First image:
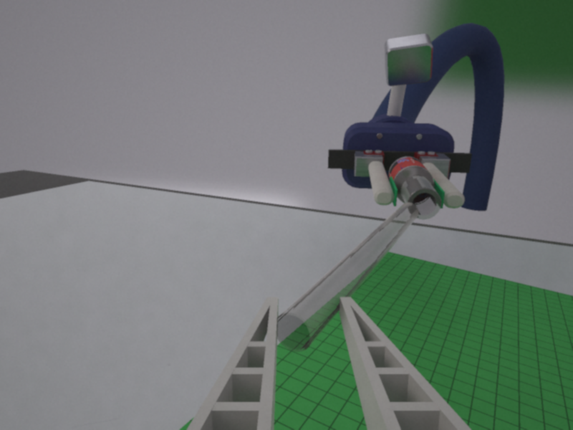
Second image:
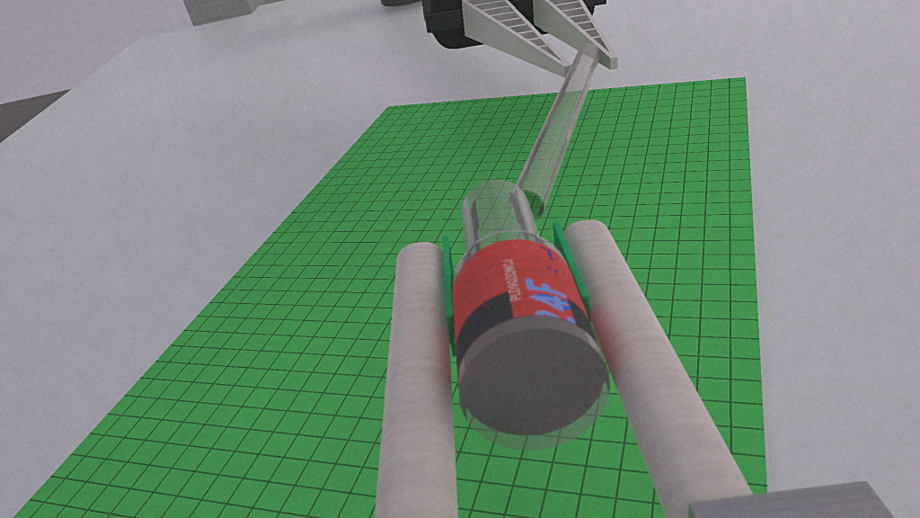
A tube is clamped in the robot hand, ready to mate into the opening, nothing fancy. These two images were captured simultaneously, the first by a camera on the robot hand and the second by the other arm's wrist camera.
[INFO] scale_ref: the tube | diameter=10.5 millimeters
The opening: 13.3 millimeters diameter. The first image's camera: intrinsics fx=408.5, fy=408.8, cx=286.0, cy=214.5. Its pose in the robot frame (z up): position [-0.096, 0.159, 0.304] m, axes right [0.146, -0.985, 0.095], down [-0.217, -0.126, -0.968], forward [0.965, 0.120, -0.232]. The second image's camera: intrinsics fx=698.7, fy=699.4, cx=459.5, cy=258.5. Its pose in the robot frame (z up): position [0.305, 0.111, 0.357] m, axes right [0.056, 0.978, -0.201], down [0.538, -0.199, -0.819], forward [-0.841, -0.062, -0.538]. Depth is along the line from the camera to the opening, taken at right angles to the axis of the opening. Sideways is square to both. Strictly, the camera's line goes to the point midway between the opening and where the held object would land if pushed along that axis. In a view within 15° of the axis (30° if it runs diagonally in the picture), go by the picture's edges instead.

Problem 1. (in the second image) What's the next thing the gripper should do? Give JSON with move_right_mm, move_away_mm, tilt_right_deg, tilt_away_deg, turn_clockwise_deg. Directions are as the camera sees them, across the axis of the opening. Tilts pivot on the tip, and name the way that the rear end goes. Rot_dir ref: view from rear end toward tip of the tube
{"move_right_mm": -8.5, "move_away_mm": -4.1, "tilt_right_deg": -19, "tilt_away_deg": 1, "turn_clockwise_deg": 0}
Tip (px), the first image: [408, 211]
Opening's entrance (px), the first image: [424, 204]
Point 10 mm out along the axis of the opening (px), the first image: [427, 209]
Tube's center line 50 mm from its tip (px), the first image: [386, 235]
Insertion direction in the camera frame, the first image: [0.15, -0.31, 0.94]
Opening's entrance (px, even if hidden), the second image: [495, 210]
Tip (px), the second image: [526, 206]
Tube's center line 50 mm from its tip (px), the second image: [554, 136]
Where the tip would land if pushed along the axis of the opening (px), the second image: [529, 215]
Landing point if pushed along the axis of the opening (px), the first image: [407, 208]
